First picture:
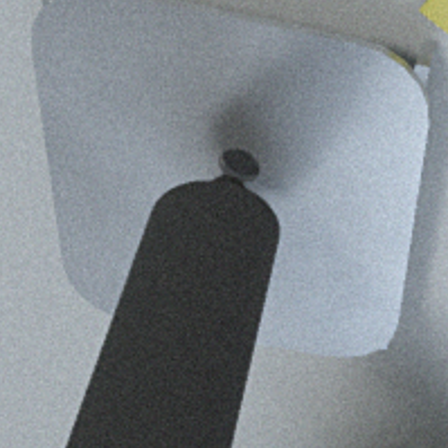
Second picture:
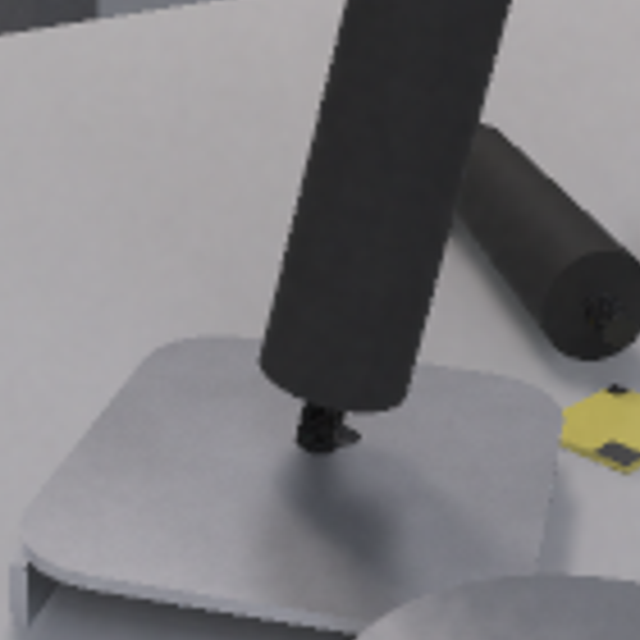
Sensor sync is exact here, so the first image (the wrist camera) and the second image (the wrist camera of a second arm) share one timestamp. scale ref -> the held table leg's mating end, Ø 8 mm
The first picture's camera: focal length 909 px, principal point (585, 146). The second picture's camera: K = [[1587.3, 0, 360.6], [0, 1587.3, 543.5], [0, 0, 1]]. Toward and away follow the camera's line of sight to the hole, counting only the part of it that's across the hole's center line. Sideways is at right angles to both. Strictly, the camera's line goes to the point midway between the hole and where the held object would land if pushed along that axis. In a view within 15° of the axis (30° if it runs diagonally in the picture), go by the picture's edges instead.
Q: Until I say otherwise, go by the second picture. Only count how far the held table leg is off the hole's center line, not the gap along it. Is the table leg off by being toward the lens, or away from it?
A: Toward the lens, 5.9 mm.
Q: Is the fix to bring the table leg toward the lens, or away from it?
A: Away from the lens, 5.9 mm.
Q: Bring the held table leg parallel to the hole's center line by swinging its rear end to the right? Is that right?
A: no
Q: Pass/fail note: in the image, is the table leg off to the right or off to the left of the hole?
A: Off to the left
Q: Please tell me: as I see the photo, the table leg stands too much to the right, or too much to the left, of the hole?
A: Too much to the left
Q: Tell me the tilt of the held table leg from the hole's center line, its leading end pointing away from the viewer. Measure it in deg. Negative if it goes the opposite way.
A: 0.8
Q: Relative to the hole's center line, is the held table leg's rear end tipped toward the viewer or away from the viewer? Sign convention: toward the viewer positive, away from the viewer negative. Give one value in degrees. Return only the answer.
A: 0.8
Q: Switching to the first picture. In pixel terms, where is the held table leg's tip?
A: (228, 187)
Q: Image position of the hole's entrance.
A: (239, 165)
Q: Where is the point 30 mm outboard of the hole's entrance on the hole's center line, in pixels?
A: (188, 253)
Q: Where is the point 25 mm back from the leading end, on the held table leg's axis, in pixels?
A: (206, 261)
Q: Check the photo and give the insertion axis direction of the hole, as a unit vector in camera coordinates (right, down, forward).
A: [0.03, -0.58, 0.82]
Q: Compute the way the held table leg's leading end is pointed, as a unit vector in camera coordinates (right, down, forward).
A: [-0.13, -0.59, 0.80]
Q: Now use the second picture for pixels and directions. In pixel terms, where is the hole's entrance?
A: (335, 435)
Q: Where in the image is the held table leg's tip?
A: (315, 445)
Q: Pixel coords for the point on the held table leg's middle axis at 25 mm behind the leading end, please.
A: (347, 320)
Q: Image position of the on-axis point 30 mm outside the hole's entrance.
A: (346, 282)
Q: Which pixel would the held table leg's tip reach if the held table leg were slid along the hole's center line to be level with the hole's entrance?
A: (315, 449)
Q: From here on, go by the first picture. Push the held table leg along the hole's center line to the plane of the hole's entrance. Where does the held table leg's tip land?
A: (229, 185)
